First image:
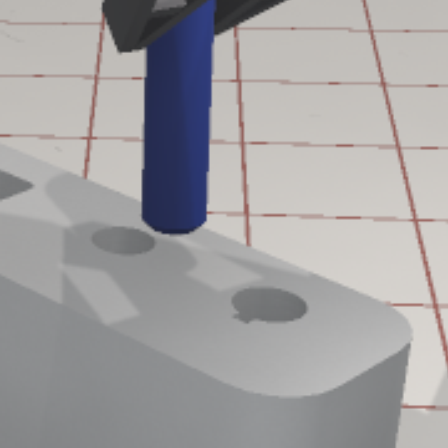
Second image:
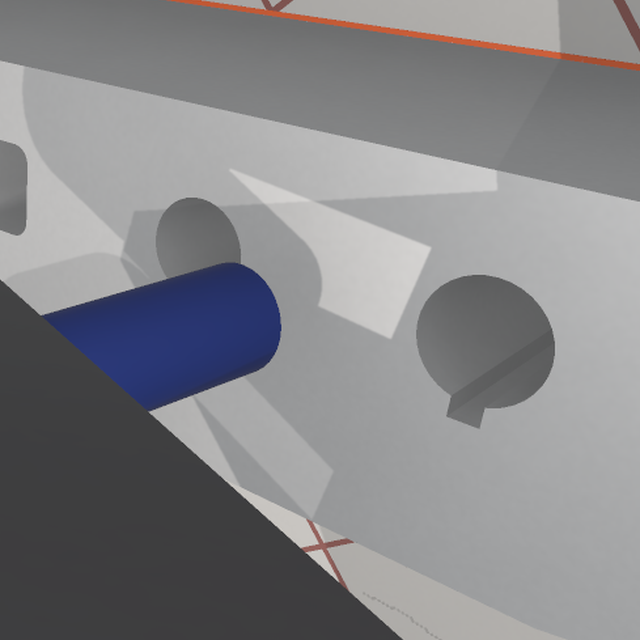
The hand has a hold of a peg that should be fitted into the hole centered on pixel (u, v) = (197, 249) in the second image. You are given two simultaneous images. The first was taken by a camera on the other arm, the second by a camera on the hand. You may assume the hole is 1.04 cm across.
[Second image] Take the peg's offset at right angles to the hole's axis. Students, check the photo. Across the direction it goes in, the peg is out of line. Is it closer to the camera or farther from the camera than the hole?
Closer
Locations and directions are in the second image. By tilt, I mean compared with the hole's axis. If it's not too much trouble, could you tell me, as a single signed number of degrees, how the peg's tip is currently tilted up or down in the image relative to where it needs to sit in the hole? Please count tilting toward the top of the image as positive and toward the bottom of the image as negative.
-5°
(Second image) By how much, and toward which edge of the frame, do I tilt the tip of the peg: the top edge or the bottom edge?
5° toward the top edge
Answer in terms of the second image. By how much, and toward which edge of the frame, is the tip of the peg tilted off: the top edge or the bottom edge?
5° toward the bottom edge
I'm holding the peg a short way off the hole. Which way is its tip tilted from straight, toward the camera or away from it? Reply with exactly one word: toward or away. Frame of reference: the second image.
toward
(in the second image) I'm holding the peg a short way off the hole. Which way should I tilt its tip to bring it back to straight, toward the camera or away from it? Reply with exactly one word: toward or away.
away
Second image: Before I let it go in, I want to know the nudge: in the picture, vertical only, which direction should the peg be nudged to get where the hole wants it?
Up
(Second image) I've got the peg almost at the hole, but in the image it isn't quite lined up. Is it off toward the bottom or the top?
bottom
